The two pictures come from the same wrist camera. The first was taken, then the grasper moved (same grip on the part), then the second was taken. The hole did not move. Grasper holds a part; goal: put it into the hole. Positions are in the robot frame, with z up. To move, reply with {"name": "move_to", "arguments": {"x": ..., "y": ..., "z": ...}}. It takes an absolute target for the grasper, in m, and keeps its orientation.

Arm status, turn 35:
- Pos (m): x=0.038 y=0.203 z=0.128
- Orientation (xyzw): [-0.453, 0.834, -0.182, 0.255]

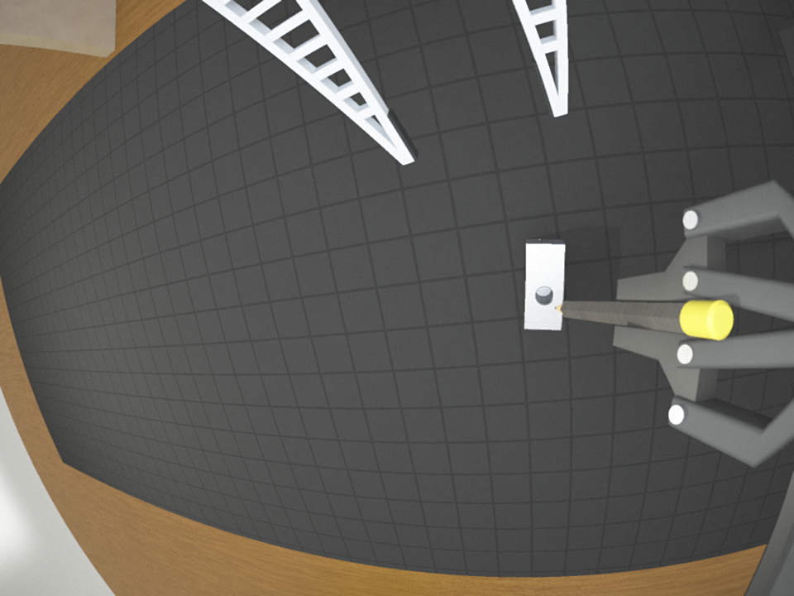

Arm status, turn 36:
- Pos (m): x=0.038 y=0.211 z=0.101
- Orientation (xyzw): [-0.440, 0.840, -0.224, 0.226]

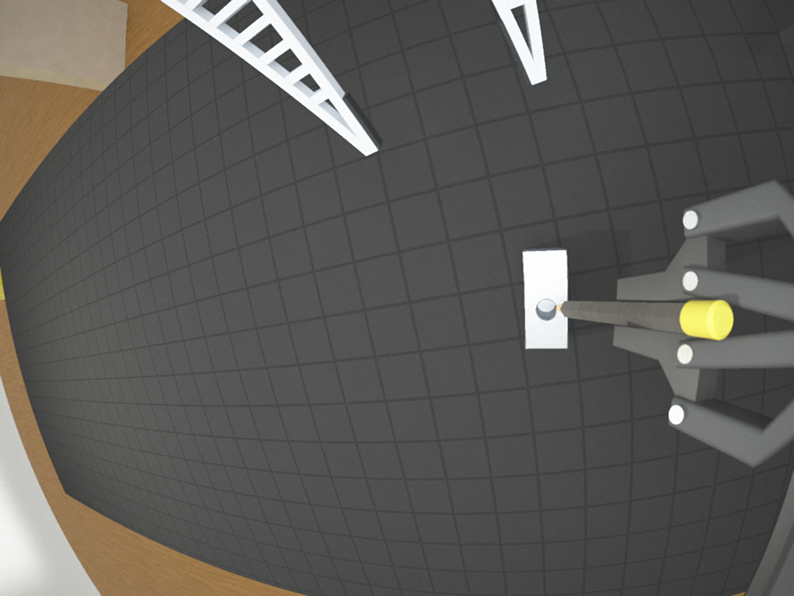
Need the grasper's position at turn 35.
x=0.038 y=0.203 z=0.128
